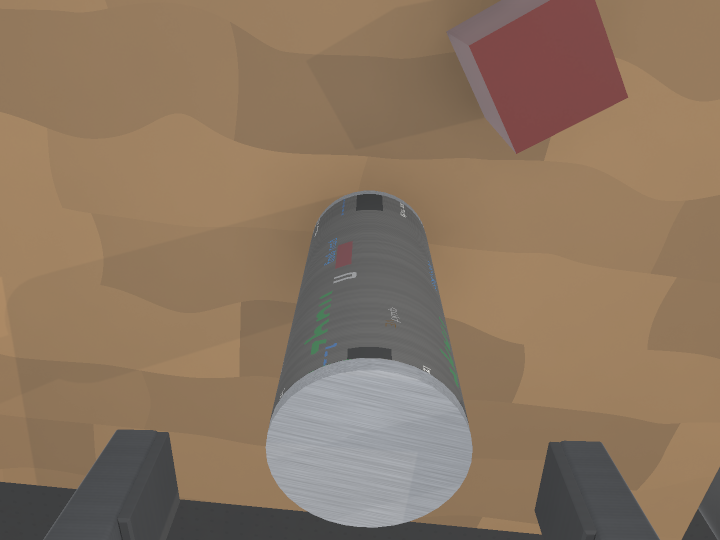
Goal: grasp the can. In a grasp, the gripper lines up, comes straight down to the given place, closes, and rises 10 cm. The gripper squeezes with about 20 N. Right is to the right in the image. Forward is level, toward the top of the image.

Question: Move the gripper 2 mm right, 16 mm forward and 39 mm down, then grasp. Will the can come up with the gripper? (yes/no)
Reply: no
